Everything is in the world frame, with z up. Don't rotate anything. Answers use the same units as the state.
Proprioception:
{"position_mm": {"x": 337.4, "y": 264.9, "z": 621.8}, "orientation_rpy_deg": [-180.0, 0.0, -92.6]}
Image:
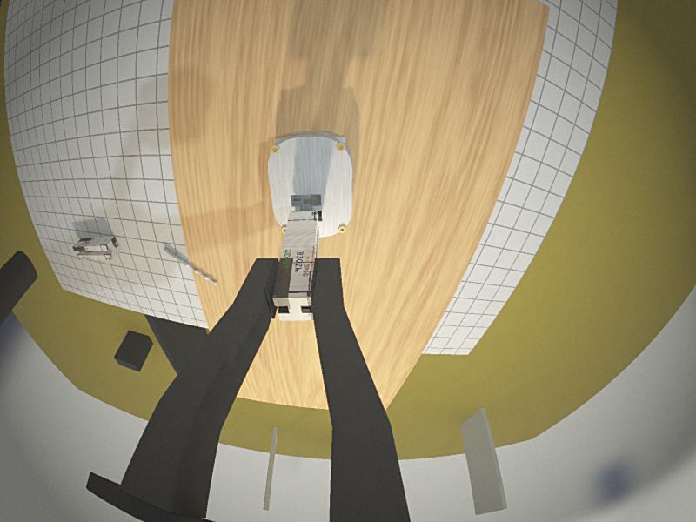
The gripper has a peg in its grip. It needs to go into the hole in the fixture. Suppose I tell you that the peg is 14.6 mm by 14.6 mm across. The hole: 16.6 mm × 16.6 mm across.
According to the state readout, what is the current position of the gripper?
{"x": 337.4, "y": 264.9, "z": 621.8}

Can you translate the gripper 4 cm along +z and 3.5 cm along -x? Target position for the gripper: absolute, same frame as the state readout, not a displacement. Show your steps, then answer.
Now at {"x": 337.4, "y": 264.9, "z": 621.8}
Move by {"x": -35.0, "y": 0.0, "z": 40.0}
x: 337.4 - 35.0 = 302.4
y: 264.9 + 0.0 = 264.9
z: 621.8 + 40.0 = 661.8
Answer: {"x": 302.4, "y": 264.9, "z": 661.8}
